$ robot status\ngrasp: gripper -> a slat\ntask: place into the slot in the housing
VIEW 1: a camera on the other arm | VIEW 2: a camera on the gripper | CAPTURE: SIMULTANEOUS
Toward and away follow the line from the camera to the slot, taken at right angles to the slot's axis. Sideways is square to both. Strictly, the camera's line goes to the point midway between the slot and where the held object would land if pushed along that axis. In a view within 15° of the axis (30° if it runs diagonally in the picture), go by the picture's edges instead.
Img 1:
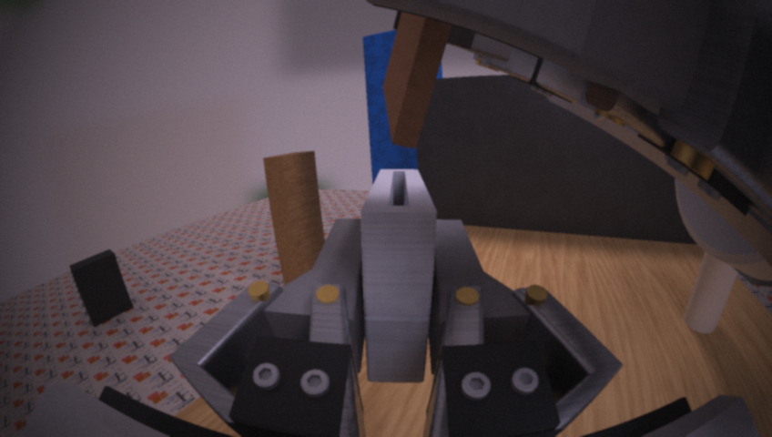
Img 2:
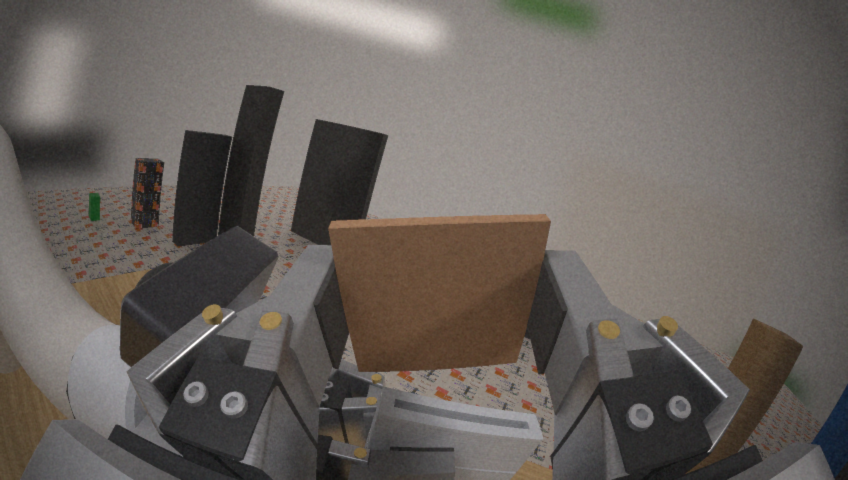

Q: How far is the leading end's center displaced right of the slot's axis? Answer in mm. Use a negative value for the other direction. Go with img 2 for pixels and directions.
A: -15.7
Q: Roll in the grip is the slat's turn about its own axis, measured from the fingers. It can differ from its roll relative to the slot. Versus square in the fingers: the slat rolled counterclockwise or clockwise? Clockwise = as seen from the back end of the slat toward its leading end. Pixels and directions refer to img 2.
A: Counterclockwise
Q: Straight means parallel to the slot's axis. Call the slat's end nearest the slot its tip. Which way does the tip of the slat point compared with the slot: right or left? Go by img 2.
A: Right
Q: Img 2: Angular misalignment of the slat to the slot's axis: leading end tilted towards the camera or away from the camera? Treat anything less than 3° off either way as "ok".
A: Away
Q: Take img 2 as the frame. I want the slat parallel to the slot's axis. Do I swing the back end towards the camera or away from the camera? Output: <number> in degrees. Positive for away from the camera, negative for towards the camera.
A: 19
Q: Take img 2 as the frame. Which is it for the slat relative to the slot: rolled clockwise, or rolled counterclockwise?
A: Counterclockwise
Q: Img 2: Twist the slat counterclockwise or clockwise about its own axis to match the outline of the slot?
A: Clockwise
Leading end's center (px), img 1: [393, 106]
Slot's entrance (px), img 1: [399, 183]
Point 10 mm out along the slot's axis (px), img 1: [399, 147]
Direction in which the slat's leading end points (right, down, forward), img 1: [-0.23, 0.81, 0.53]
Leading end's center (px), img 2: [438, 365]
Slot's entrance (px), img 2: [465, 416]
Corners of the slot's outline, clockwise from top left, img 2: [395, 398], [527, 421], [529, 429], [394, 406]
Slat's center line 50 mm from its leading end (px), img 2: [442, 229]
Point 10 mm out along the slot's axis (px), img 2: [475, 398]
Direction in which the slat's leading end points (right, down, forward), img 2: [0.01, 0.85, 0.52]
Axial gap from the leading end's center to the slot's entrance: 19.8 mm
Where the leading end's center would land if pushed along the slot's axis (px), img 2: [421, 406]
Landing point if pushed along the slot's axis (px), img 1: [393, 195]
